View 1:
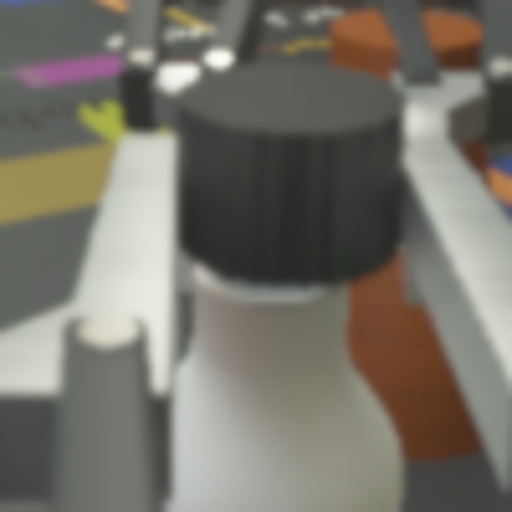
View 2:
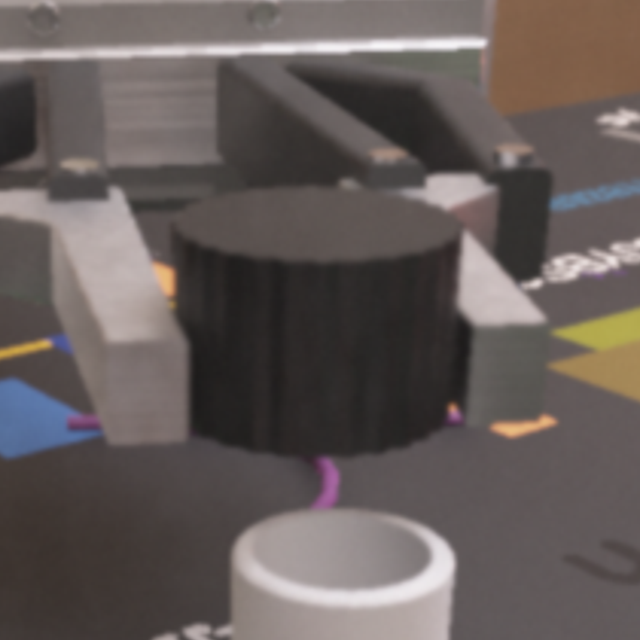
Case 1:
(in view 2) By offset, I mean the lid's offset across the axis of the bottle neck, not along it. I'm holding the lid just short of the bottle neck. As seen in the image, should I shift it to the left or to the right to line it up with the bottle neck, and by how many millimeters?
To the right, 3.5 mm

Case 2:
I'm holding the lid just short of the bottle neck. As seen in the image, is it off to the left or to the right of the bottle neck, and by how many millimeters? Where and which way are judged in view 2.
To the left, 3.5 mm

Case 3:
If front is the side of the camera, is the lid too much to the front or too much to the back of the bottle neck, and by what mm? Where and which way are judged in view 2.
Too much to the back, 11.3 mm.

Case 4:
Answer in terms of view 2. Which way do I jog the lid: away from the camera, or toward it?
toward
